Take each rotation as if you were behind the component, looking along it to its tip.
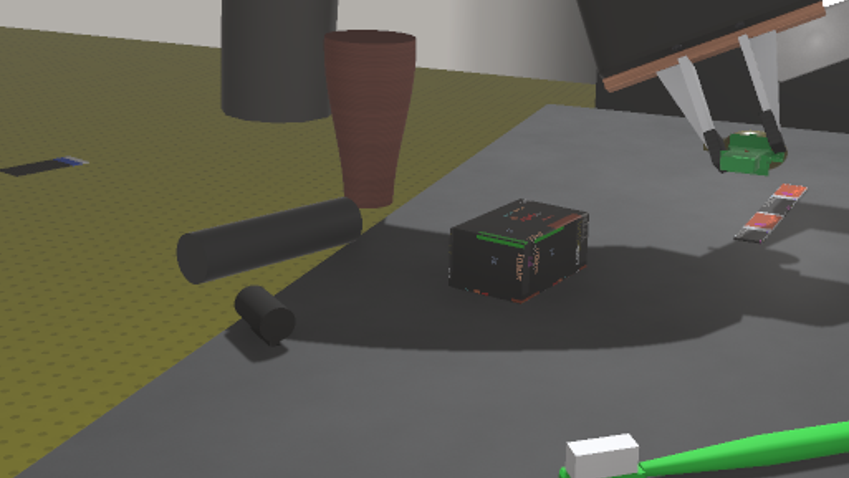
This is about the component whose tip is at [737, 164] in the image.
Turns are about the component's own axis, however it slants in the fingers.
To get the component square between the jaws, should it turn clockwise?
Yes

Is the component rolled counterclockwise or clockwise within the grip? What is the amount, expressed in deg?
Counterclockwise, 25°
